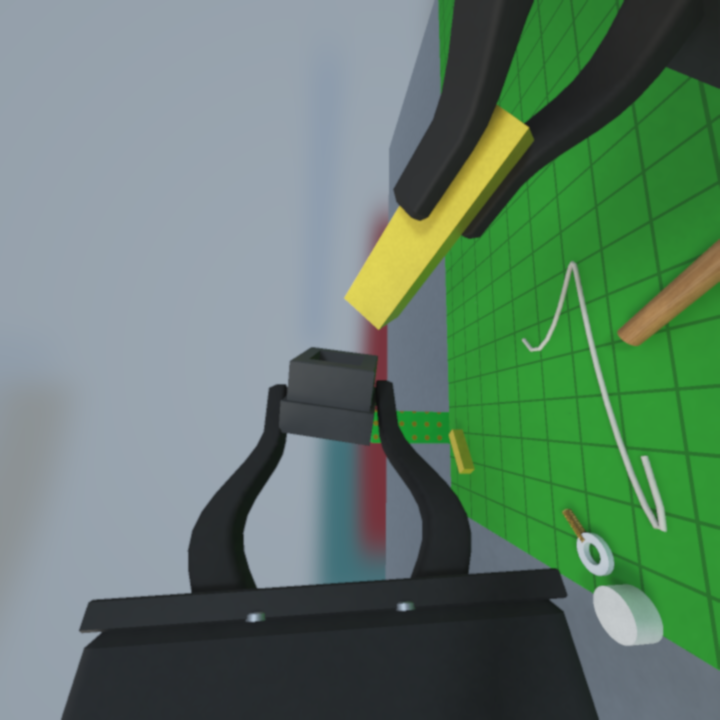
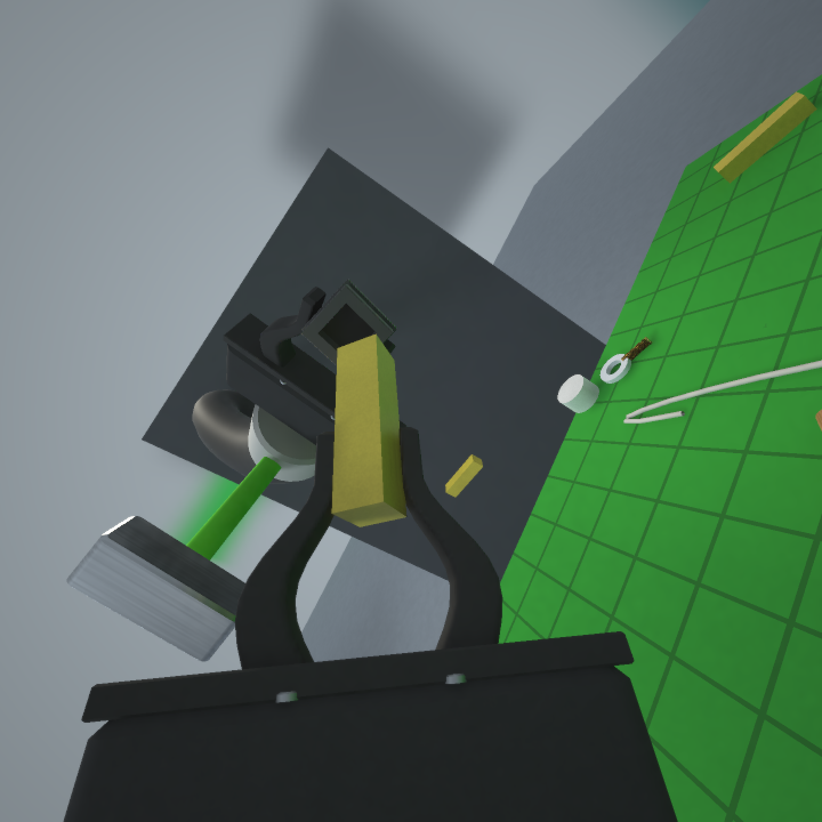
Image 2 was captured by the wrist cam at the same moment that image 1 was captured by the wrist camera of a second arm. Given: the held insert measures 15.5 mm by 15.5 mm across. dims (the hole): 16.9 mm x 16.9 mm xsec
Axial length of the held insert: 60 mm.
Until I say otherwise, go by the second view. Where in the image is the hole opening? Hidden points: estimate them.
(347, 333)
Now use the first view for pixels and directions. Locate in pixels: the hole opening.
(338, 357)
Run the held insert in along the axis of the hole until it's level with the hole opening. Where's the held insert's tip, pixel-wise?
(365, 359)
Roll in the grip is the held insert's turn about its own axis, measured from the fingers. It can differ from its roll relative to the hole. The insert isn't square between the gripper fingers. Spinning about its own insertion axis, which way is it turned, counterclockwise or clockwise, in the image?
counterclockwise
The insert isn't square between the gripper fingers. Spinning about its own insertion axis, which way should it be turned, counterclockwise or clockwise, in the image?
clockwise
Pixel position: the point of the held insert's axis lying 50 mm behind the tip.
(473, 160)
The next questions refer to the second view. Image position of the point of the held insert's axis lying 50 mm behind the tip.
(369, 480)
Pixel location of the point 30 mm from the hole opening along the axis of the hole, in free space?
(341, 345)
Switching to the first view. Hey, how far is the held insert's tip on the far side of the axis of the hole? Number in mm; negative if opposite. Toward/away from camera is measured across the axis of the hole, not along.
1
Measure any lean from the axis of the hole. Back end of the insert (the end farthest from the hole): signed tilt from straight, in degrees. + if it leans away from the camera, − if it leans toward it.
-29°
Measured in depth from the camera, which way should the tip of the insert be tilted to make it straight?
Toward the camera
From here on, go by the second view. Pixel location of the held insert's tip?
(366, 354)
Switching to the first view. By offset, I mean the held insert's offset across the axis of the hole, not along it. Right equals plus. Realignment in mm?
-10 mm
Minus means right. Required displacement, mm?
10 mm
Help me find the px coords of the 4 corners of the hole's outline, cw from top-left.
(308, 358), (320, 350), (364, 356), (360, 365)
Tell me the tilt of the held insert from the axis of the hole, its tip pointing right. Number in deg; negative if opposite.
-23
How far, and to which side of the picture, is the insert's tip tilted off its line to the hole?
23° to the left
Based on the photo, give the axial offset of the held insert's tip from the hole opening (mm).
18 mm
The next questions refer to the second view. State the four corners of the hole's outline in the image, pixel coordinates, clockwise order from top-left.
(346, 302), (376, 333), (348, 362), (317, 333)
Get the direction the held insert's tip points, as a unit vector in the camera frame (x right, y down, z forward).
[-0.08, -0.83, 0.55]
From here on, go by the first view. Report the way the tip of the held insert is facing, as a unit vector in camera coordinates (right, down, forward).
[-0.48, 0.64, 0.60]
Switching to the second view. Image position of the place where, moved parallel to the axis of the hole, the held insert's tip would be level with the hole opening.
(367, 346)
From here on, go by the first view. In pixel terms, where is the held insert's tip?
(372, 308)
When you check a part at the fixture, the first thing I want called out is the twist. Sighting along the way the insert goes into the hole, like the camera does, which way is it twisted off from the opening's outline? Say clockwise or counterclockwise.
clockwise
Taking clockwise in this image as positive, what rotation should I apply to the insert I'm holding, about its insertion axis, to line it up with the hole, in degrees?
-19°
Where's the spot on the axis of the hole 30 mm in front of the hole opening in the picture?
(347, 269)
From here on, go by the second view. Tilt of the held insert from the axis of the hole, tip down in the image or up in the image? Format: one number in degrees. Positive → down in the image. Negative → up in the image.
-37
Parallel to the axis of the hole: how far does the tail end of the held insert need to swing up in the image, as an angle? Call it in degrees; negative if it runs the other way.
37
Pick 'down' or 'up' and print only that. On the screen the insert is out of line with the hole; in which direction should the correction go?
up
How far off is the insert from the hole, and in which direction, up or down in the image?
5 mm down
